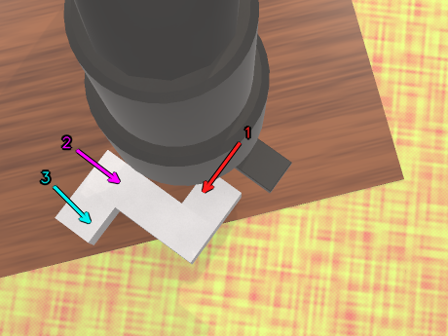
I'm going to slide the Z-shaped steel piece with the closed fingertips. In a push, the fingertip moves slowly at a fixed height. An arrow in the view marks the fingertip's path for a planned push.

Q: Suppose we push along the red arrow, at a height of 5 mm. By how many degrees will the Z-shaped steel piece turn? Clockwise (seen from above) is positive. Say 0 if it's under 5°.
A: 8
